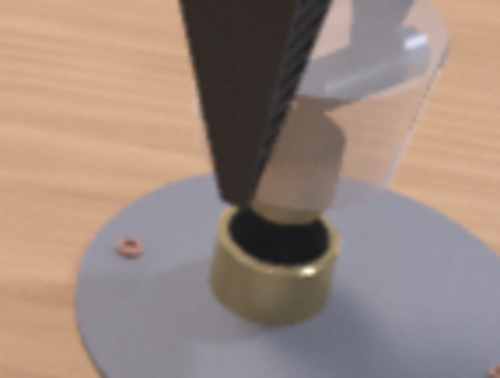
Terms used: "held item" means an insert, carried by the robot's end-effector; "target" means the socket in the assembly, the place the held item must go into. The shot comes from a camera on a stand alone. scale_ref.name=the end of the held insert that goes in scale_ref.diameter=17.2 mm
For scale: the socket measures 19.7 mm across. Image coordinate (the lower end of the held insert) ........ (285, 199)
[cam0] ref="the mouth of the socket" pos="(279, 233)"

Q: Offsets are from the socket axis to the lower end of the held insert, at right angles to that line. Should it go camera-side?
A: No.
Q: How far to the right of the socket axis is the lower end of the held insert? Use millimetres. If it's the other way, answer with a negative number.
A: 0
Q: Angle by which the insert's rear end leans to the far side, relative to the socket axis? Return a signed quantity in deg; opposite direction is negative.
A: 0
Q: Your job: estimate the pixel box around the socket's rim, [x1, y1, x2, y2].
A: [227, 200, 331, 266]
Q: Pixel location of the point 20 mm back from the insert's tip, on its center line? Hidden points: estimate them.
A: (303, 110)
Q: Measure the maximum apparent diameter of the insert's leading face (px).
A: 79 px
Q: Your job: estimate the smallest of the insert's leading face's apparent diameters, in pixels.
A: 47 px
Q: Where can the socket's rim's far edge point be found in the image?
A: (285, 202)
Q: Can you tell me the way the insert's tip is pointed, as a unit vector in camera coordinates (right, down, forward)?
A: [-0.13, 0.74, 0.66]
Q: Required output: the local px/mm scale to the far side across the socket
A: 3.3
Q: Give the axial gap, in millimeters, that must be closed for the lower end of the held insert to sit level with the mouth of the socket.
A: 11 mm
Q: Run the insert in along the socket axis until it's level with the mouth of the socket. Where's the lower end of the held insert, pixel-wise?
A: (276, 244)
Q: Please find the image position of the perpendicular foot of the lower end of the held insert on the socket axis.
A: (288, 188)
